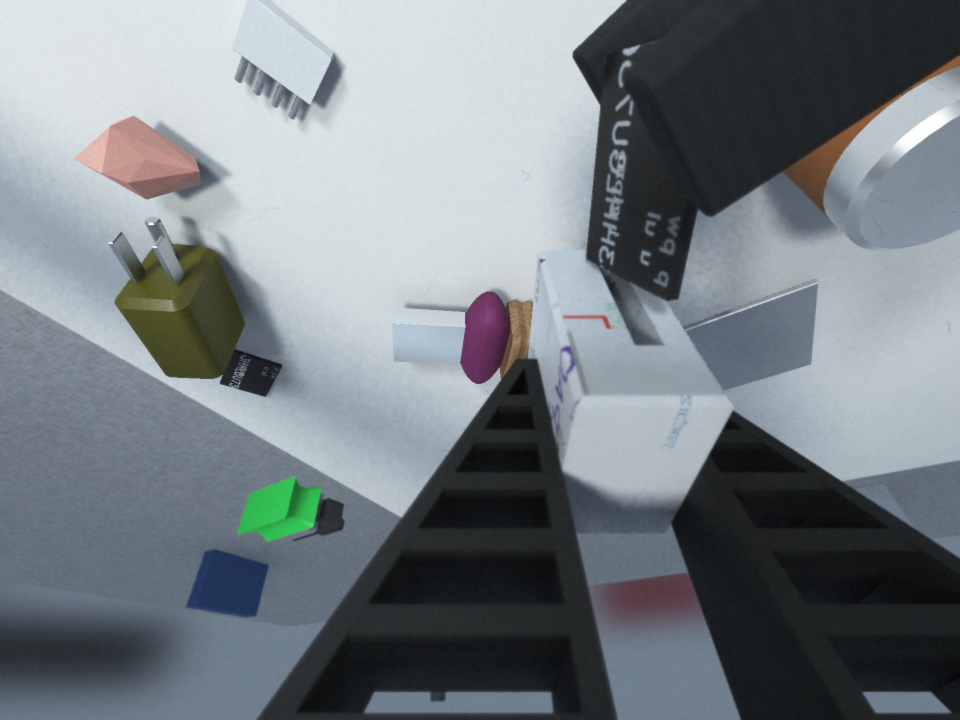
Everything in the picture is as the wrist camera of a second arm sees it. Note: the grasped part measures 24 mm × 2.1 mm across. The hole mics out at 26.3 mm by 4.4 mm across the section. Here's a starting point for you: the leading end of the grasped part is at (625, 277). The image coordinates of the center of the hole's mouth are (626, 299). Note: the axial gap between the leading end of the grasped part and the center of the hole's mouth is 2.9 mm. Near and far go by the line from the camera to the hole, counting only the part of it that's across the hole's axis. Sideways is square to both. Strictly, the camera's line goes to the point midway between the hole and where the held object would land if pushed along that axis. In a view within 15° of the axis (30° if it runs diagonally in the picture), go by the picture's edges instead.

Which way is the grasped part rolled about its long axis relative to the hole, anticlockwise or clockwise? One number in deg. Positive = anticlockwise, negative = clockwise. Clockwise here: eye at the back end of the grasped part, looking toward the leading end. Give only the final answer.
16

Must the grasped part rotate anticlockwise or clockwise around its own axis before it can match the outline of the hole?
clockwise

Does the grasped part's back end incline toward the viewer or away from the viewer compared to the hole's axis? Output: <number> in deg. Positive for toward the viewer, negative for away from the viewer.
-9

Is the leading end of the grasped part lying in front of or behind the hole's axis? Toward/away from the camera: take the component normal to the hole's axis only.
behind

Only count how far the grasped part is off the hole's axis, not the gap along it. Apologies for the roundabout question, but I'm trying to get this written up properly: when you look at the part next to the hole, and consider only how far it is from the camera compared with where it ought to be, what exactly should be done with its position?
Move it closer to the camera

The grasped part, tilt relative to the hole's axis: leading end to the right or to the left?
right

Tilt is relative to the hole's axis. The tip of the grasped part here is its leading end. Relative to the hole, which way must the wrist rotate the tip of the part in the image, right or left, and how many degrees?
Left, 5 degrees

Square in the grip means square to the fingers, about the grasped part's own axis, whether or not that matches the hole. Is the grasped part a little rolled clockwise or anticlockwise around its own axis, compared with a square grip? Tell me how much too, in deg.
anticlockwise, 17 deg

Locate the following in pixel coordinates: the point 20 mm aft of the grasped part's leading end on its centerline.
(645, 144)

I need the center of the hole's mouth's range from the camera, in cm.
7.7 cm

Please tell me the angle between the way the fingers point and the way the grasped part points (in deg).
52 deg

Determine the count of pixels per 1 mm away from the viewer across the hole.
2.9

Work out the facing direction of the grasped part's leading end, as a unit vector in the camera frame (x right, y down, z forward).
[0.03, 0.86, 0.50]

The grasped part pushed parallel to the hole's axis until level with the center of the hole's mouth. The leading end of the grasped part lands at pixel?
(621, 292)

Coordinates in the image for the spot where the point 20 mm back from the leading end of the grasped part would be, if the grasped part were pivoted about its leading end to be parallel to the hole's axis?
(657, 147)
